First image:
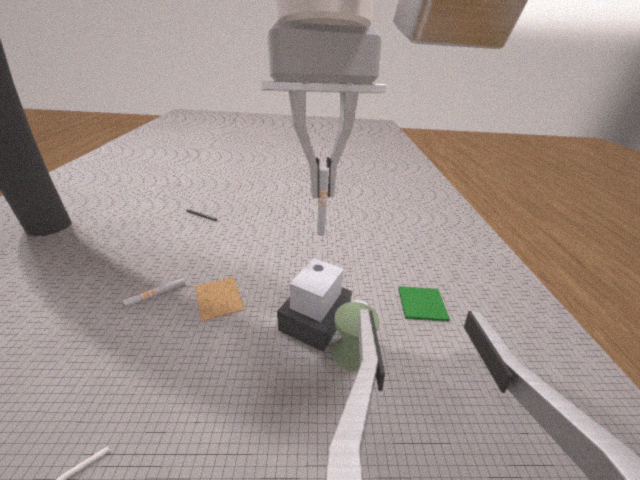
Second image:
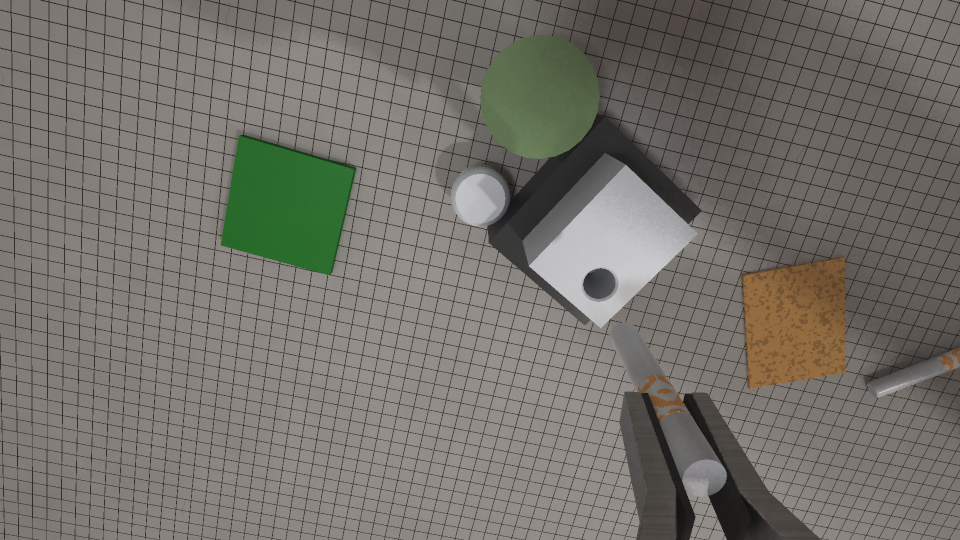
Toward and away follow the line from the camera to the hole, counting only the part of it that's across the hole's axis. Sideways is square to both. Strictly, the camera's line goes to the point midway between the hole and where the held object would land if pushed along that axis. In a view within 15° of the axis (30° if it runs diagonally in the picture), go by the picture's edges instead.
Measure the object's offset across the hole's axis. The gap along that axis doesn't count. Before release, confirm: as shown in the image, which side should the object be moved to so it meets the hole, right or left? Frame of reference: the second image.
Right
